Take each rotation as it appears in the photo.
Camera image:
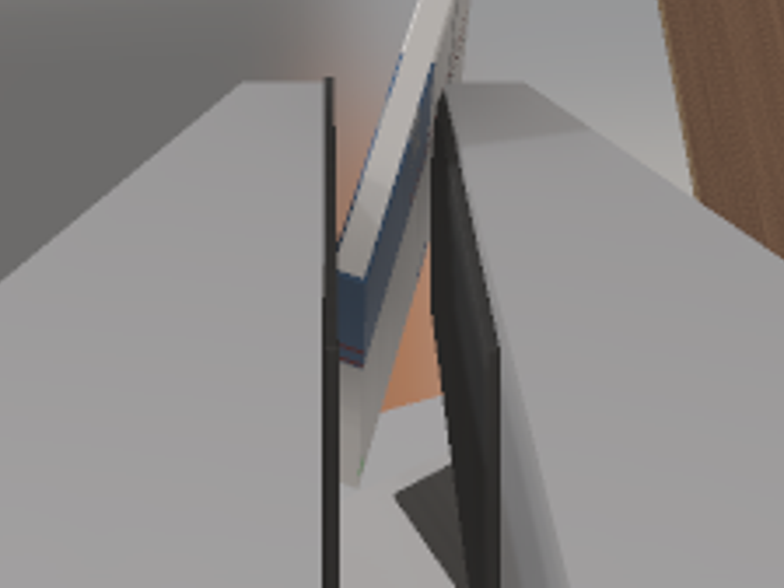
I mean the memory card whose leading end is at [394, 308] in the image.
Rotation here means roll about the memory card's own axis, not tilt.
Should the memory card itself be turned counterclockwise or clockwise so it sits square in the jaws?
Counterclockwise

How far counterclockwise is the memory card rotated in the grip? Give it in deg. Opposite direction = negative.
-18.5

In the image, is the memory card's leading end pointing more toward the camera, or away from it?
Away
